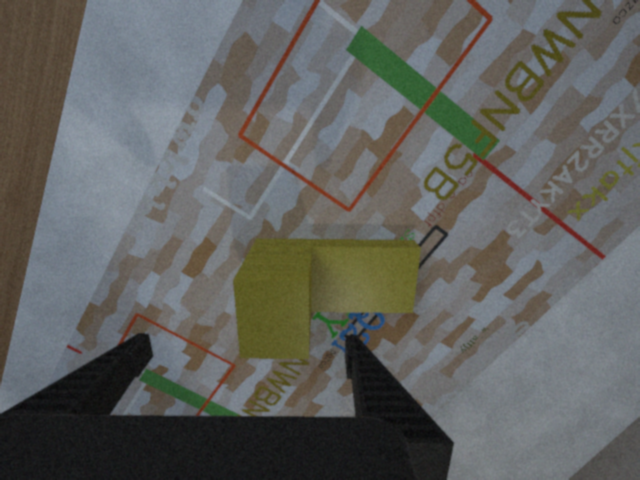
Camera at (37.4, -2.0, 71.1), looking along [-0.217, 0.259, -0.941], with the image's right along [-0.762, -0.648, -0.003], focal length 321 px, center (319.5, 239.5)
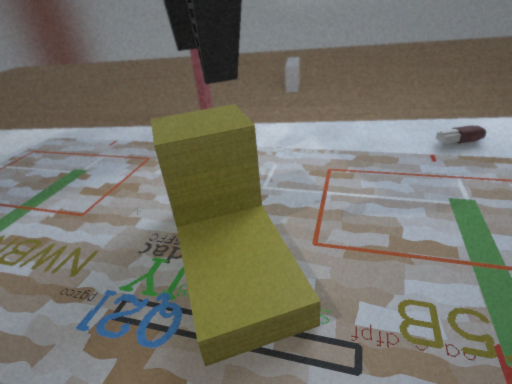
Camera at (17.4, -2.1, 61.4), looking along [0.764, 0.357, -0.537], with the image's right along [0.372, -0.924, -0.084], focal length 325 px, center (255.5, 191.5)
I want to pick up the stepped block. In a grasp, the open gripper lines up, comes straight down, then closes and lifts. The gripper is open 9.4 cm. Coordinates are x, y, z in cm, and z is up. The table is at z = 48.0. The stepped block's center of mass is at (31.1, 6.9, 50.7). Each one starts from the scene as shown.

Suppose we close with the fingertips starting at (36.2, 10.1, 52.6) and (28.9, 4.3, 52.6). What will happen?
It's held firmly, and lifts cleanly.

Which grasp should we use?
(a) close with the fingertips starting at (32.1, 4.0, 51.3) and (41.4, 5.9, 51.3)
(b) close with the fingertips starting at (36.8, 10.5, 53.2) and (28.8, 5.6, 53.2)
(b)

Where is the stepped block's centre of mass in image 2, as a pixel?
(217, 201)

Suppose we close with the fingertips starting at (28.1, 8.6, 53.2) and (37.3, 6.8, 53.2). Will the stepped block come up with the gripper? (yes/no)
yes

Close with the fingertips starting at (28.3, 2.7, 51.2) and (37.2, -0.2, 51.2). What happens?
The fingers miss it, and close on air.

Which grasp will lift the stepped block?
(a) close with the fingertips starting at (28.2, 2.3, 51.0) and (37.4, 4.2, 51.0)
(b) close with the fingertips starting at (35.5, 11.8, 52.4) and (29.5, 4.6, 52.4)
(b)

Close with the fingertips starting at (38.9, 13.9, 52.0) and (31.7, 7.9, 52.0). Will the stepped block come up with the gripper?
No

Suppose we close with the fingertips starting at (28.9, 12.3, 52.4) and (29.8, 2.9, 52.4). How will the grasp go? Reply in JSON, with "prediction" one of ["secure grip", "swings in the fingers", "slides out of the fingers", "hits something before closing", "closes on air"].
{"prediction": "slides out of the fingers"}

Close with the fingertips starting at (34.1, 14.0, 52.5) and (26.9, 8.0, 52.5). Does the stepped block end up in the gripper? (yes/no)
no

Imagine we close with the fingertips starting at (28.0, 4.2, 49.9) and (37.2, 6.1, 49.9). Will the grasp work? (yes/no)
no
